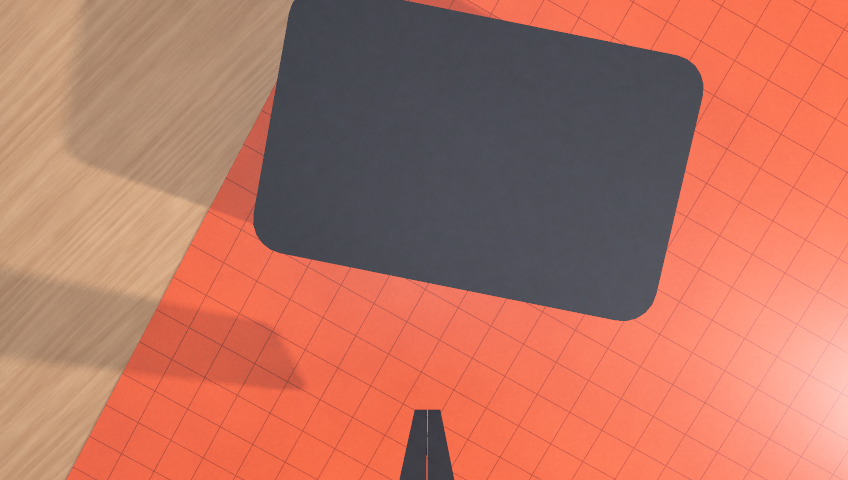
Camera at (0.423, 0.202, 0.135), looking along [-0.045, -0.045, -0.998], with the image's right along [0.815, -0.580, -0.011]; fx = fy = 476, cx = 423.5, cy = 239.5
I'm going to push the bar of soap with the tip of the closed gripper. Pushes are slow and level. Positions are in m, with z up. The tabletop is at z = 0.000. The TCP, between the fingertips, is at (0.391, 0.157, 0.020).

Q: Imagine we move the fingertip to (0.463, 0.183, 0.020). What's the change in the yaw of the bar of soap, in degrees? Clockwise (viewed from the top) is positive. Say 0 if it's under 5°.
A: -36

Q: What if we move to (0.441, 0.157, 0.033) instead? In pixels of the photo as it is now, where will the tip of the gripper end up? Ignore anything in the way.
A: (617, 330)
